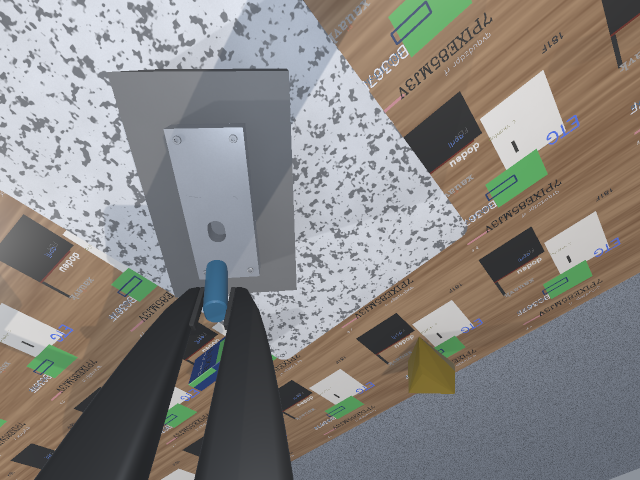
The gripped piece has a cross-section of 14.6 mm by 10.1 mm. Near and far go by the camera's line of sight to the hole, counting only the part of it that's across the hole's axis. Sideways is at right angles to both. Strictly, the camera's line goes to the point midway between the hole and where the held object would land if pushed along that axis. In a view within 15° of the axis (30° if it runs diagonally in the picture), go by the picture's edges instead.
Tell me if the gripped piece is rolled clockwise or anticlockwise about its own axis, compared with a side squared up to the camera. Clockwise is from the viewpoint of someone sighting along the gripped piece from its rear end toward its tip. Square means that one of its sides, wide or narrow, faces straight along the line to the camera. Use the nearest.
Anticlockwise
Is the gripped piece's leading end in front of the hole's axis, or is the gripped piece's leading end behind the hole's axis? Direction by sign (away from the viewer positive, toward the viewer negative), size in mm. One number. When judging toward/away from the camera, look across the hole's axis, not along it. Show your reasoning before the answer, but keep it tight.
Tip at (217, 269), hole at (216, 231)
Gap along the axis ≈ 34.6 mm
Pushed straight in, it lands at (227, 236)
Its miss has a component of 0.9 px away from the viewer
Scale that way ≈ 1.4 px/mm
Offset = 0.9 / 1.4 = 0.6 mm
Final answer: 0.6
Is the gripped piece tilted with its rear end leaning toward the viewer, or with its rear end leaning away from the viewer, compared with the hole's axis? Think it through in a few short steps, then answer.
Tip at (217, 269)
20 mm back along its center line: (216, 298)
If it were straight, that would be at (209, 295)
The difference has a component of 1.5 px away from the viewer
At about 1.67 px/mm, that's 1.5 / 1.67 = 0.9 mm
Its rear end leans asin(0.9 / 20) = 3° that way, so its tip points toward the viewer
Final answer: Away
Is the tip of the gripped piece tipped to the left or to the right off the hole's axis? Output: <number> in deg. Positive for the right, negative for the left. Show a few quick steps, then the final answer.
Tip at (217, 269)
20 mm back along its center line: (216, 298)
If it were straight, that would be at (209, 295)
The difference has a component of 7.4 px to the right
At about 2.24 px/mm, that's 7.4 / 2.24 = 3.3 mm
Its rear end leans asin(3.3 / 20) = 9° that way, so its tip points to the left
Final answer: -9
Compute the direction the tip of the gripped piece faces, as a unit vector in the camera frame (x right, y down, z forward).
[-0.22, -0.58, 0.79]
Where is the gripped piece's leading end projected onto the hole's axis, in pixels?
(204, 265)
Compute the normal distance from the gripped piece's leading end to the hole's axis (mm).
7.0 mm
